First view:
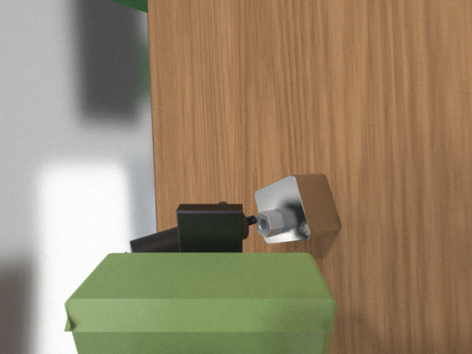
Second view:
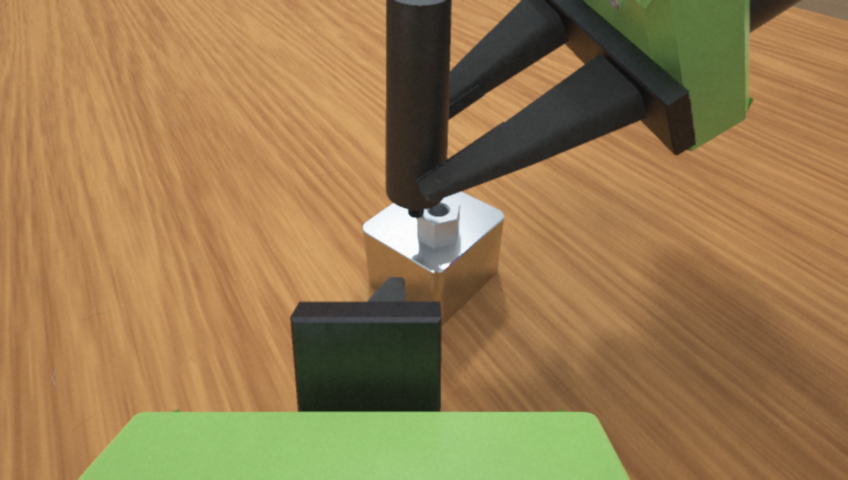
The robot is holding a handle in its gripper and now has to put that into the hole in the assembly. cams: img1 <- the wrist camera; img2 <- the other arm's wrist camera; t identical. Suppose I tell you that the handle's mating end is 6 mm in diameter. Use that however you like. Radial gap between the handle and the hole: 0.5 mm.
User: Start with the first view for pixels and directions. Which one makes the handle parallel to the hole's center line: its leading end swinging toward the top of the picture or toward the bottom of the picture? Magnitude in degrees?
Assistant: 6° down
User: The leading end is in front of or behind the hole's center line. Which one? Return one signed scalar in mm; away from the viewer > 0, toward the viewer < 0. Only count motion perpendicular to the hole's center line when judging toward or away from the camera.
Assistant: 7.2
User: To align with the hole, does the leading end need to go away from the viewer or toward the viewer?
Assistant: Toward
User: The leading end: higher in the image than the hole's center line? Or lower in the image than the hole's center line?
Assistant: Higher
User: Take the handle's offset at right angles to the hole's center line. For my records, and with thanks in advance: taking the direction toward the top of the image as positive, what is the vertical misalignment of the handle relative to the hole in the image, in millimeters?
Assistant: +4.3 mm
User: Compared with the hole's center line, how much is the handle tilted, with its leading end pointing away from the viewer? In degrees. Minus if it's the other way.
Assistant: -3
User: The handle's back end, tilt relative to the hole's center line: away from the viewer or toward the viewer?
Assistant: Away
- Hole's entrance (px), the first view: (262, 224)
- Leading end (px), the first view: (254, 219)
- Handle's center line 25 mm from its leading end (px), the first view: (221, 229)
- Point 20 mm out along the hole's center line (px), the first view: (236, 229)
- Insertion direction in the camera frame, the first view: [0.85, -0.04, 0.53]
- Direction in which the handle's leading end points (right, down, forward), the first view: [0.85, -0.15, 0.50]
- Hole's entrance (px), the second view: (438, 209)
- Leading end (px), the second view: (415, 212)
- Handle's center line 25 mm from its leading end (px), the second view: (416, 156)
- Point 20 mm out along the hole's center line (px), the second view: (438, 161)
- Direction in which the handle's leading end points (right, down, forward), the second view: [-0.02, 0.66, 0.75]
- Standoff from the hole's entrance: 0.5 mm
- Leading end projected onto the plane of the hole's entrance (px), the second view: (415, 214)
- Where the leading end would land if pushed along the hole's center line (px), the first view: (254, 219)
